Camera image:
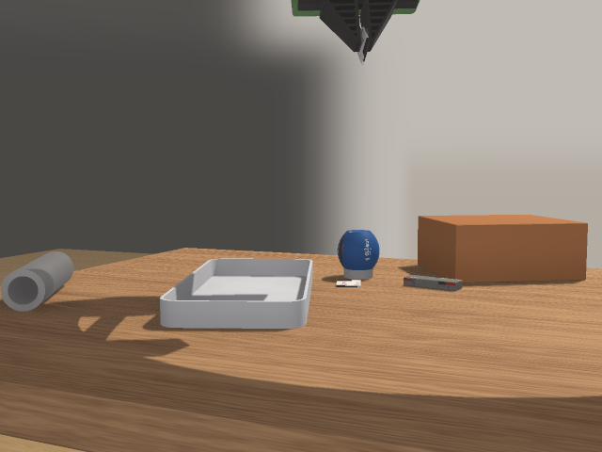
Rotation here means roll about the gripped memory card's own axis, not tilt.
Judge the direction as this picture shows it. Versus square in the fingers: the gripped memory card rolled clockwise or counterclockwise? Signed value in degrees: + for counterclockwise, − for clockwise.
-10.3
